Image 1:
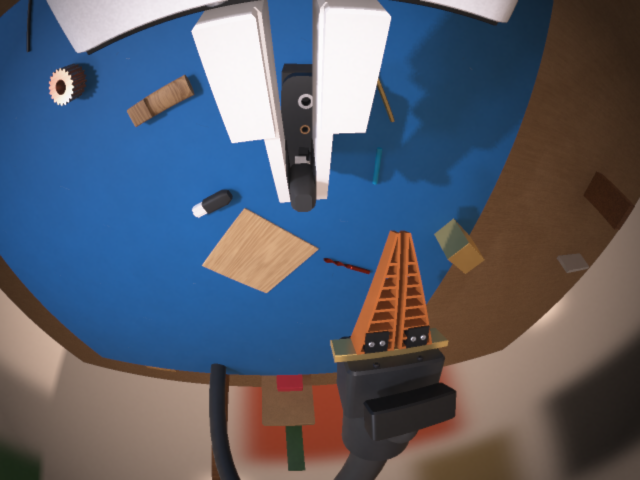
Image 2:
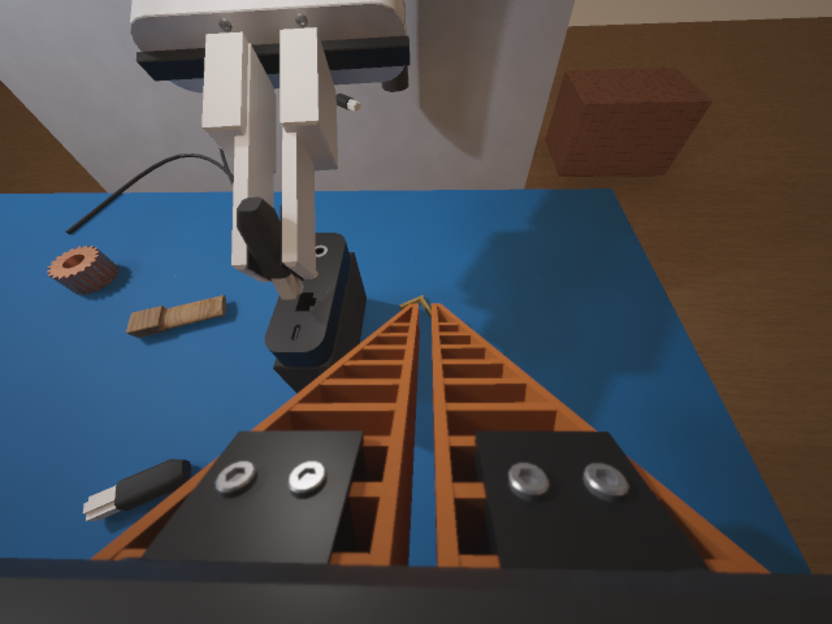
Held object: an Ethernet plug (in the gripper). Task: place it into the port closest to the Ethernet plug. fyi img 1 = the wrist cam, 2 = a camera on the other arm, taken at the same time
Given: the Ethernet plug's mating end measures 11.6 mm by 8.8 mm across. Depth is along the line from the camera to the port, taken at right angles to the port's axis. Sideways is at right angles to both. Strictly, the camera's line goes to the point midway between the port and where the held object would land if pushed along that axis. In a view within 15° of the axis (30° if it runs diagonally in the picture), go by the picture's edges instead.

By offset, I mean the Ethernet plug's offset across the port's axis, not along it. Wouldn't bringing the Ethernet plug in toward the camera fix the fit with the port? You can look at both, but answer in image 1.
Yes

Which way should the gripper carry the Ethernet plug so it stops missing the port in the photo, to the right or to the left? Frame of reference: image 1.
It should carry it to the right.

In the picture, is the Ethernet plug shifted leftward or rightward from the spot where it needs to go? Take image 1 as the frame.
It's shifted leftward.

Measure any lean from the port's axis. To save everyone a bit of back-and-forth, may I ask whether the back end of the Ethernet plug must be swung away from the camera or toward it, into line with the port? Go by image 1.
Away
